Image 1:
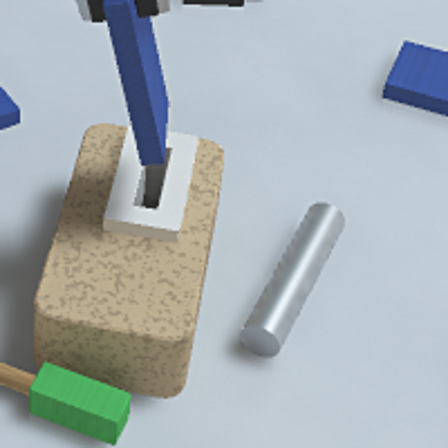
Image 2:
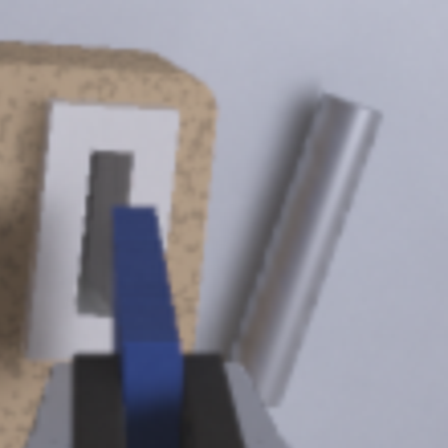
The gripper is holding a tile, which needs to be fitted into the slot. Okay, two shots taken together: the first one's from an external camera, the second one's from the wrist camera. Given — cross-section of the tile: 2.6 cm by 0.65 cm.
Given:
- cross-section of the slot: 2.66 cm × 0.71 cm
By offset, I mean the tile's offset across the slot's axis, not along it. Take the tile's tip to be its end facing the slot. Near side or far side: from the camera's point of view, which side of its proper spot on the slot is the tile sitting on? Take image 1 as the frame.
Near side
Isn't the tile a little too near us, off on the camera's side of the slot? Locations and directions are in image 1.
Yes
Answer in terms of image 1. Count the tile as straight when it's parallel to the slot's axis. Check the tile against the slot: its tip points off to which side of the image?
Right
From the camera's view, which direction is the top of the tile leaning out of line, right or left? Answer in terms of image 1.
Left
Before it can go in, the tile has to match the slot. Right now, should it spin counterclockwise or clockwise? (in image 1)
clockwise
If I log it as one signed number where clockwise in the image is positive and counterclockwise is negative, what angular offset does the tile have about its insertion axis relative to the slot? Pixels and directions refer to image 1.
-6°
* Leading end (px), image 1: (155, 133)
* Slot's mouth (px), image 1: (152, 175)
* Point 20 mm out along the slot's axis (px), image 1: (157, 125)
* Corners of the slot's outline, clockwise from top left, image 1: (148, 144), (171, 147), (157, 209), (132, 205)
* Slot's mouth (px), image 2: (104, 234)
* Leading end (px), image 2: (134, 292)
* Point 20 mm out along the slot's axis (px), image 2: (137, 273)
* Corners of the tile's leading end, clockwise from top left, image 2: (112, 205), (155, 205), (155, 380), (112, 380)
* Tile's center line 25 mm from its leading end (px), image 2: (140, 355)
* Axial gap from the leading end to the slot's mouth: 19.3 mm
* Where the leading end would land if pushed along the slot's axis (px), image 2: (102, 253)
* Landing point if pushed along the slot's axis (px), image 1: (151, 183)
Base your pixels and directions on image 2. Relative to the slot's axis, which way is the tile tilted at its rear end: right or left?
Left
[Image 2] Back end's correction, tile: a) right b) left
a
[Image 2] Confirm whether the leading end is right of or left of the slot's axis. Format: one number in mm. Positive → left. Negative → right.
0.3
